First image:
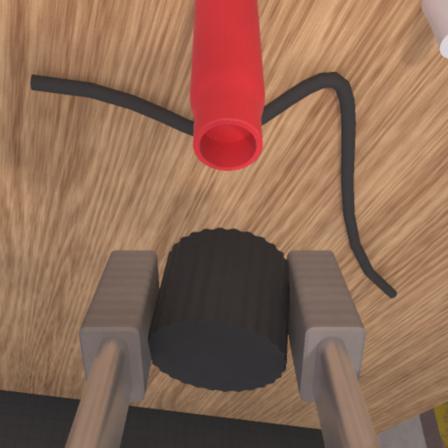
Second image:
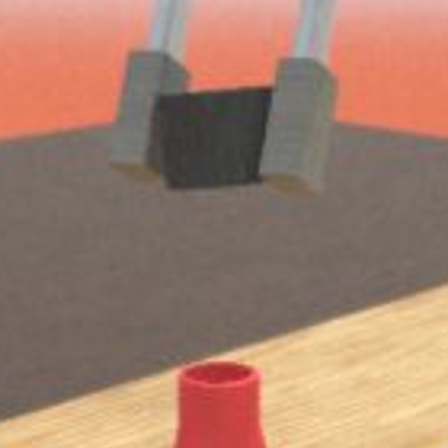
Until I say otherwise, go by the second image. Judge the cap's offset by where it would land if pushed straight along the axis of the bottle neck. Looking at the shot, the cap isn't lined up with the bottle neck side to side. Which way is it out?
Right

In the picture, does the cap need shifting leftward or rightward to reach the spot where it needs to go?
It needs shifting leftward.

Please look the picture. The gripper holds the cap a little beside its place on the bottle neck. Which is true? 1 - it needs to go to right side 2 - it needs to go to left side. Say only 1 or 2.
2

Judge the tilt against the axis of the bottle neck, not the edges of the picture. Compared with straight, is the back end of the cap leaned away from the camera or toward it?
Away from the camera

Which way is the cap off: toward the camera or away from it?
Away from the camera, 4.5 mm.

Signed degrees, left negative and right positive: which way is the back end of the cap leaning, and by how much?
-5°

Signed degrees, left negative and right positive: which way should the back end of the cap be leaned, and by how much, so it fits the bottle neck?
+5°

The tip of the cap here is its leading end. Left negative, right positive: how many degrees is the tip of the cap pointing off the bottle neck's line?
5°
